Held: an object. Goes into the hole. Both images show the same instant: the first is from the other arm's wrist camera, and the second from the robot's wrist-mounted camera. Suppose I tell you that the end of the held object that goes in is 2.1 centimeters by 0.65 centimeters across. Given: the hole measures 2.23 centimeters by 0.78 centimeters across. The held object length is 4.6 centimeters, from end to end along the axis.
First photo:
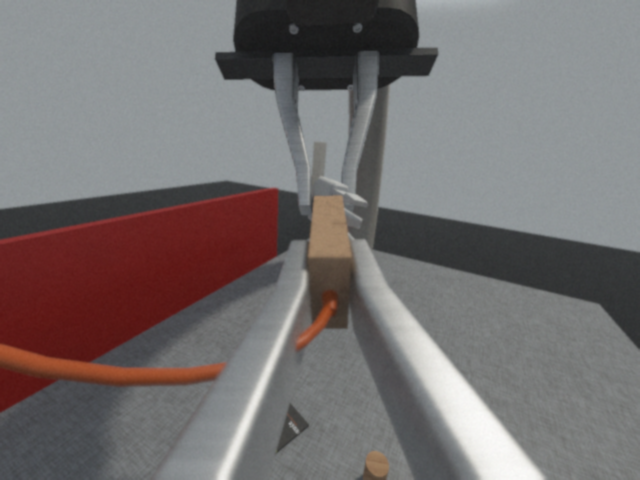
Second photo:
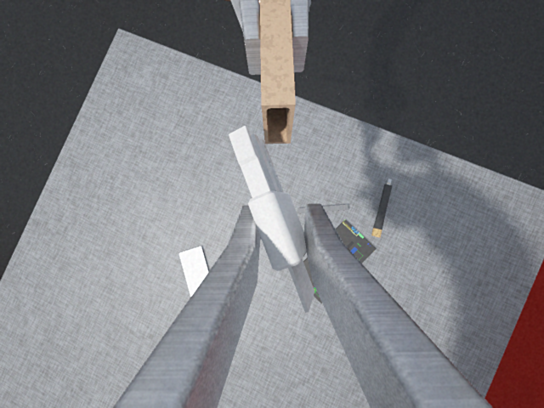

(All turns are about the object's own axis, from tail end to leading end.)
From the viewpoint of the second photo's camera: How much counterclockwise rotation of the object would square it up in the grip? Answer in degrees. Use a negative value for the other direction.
-17
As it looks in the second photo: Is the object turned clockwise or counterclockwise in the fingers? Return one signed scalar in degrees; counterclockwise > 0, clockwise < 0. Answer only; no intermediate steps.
17
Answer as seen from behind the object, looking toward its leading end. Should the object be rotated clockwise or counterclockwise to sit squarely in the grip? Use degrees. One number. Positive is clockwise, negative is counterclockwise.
17
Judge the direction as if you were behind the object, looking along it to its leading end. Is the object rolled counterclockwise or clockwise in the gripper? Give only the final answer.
Counterclockwise
